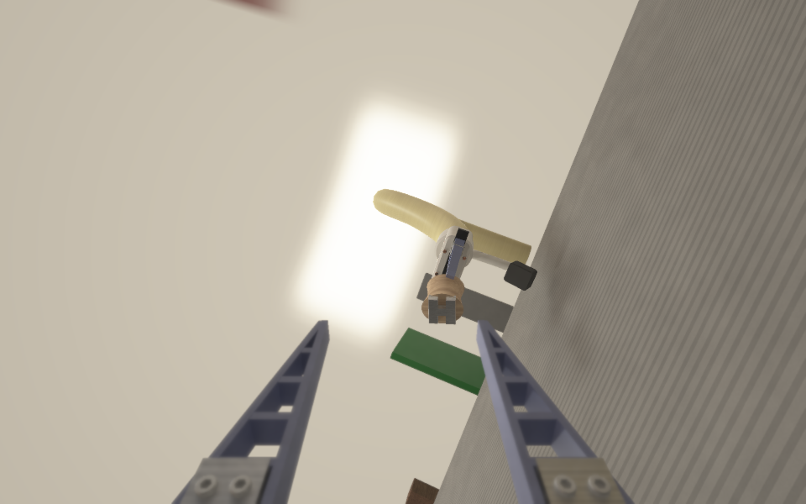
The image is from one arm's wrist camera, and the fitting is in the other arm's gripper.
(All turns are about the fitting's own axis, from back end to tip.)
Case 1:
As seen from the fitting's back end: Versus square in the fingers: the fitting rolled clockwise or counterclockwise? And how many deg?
Clockwise, 19°
